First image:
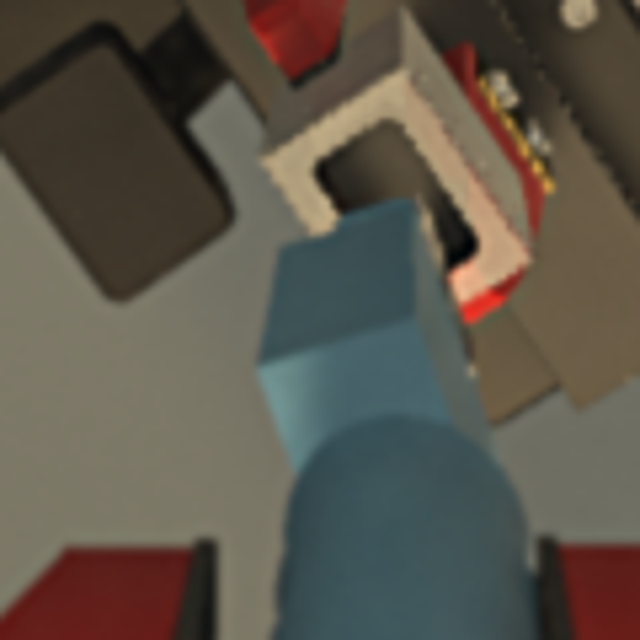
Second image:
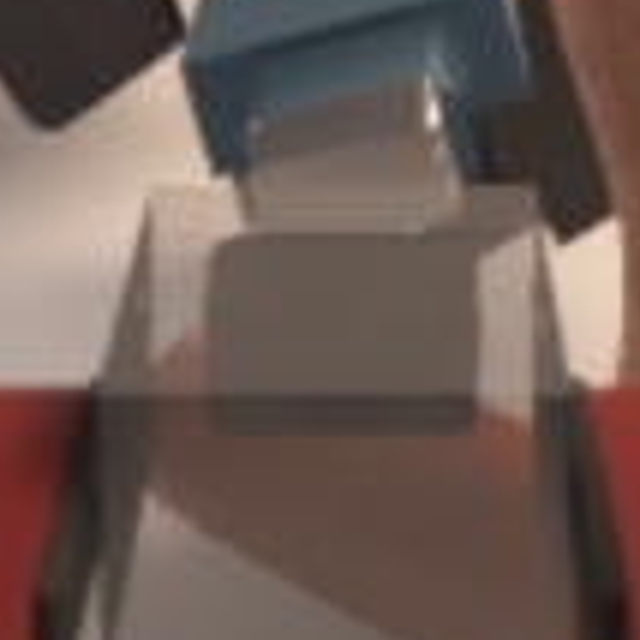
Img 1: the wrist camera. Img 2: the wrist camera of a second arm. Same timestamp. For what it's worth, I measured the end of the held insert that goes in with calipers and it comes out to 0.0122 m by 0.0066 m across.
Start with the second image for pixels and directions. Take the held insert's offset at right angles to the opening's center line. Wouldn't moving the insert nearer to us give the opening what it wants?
Yes
